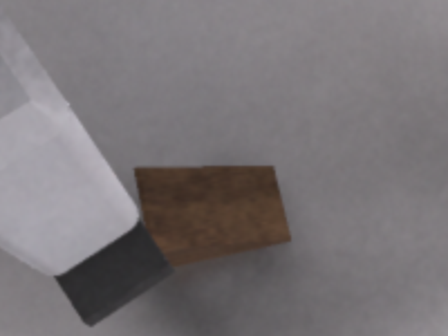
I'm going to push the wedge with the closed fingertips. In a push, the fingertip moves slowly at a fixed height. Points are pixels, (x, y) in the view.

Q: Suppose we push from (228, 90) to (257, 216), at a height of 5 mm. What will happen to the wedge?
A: It slides, and turns clockwise by about 45° (seen from above).
